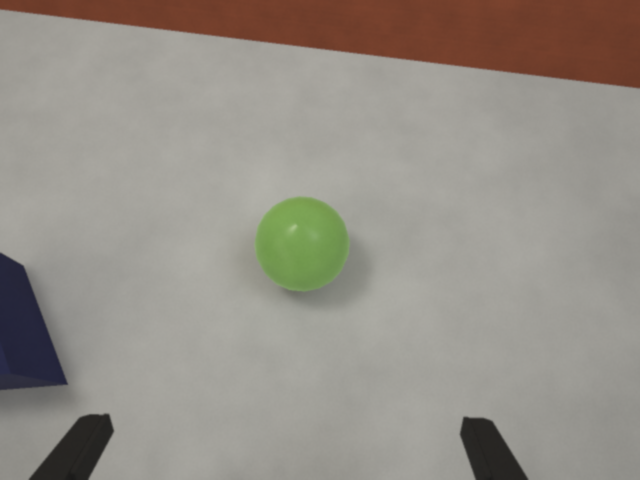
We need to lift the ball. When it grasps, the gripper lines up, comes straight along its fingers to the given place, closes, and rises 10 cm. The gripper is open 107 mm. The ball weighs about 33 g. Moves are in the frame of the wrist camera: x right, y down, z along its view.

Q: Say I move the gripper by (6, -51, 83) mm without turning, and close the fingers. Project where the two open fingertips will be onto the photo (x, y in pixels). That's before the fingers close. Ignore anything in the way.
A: (205, 249) and (417, 251)

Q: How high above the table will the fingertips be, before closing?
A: 20 mm

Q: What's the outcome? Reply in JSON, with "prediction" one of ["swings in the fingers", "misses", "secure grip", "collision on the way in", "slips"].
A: {"prediction": "secure grip"}

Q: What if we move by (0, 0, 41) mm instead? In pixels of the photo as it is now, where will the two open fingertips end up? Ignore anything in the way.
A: (163, 377) and (426, 379)

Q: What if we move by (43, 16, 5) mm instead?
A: (254, 465) and (591, 468)
